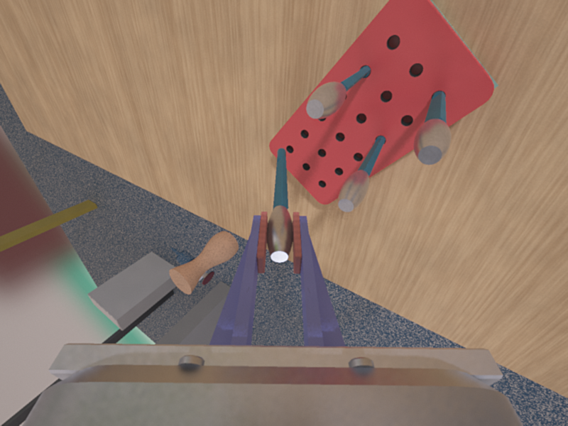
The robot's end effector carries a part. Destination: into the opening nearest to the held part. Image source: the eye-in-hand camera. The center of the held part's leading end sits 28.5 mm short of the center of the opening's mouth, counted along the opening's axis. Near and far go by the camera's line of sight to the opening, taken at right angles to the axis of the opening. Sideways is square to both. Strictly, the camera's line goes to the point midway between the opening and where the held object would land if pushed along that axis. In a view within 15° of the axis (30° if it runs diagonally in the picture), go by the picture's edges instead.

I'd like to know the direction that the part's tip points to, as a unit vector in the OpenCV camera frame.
[0.01, -0.65, 0.76]

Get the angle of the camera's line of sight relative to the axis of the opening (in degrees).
31 deg

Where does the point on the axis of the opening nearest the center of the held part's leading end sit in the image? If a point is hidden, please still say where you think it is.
(285, 150)

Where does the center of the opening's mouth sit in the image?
(304, 134)

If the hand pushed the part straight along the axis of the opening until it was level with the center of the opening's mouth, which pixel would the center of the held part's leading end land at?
(301, 135)

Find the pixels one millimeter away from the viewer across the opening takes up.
1.3

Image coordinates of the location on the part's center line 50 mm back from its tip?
(280, 205)

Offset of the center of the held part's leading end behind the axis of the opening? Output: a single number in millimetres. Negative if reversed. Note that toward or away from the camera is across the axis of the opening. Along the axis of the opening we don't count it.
3

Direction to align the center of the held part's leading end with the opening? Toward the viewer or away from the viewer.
Toward

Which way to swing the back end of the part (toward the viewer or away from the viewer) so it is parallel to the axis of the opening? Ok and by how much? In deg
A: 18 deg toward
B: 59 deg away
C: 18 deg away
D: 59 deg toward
C

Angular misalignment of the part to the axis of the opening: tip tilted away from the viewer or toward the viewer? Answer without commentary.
Away

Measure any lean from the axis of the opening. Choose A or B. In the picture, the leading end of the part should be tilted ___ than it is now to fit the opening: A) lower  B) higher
A

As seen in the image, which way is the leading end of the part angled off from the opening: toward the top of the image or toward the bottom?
top

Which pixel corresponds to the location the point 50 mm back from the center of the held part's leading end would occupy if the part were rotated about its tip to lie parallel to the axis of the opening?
(231, 194)
